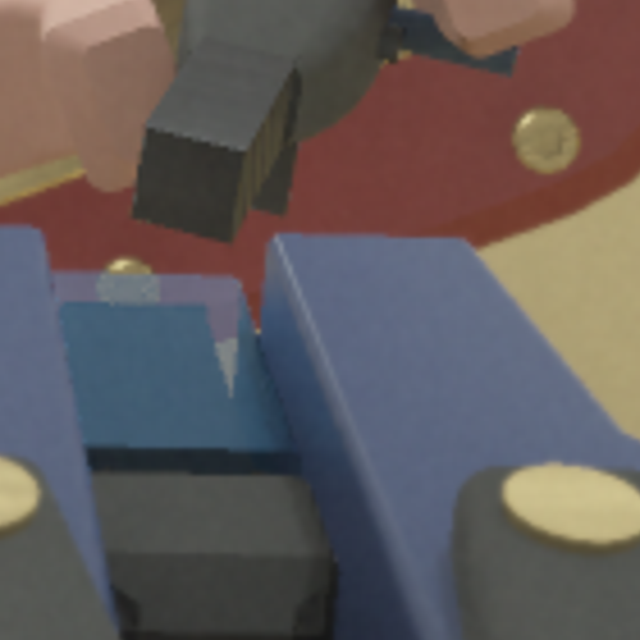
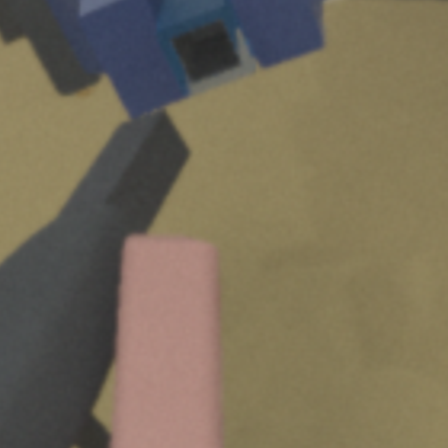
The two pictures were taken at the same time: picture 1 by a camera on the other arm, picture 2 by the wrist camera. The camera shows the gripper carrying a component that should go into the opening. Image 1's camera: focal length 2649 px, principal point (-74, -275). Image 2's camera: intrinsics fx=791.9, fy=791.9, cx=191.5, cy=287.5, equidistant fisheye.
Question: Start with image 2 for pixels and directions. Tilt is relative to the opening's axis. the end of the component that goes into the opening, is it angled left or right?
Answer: right

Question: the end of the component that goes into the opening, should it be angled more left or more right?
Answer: left

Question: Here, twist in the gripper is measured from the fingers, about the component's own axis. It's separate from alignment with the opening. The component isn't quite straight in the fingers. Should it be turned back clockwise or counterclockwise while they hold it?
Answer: It should be turned back clockwise, 30 degrees.

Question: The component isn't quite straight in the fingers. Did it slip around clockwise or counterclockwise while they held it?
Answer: It slipped around counterclockwise, 30 degrees.

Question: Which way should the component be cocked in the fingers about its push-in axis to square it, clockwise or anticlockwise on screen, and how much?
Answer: clockwise, 30°

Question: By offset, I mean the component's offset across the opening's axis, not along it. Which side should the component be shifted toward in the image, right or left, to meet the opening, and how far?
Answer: Right, 4.8 mm

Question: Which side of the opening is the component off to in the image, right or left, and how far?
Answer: Left, 4.8 mm

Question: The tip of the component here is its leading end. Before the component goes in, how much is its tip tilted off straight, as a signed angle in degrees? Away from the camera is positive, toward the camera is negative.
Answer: -10°

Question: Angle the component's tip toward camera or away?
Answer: away

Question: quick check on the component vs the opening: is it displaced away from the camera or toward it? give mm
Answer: away from the camera, 1.7 mm

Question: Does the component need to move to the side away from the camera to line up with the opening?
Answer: No

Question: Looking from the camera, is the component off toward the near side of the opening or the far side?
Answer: Far side

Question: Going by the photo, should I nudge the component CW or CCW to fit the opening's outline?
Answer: Nudge it 5° CW.

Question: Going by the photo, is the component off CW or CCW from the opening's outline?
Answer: It's off 5° CCW.
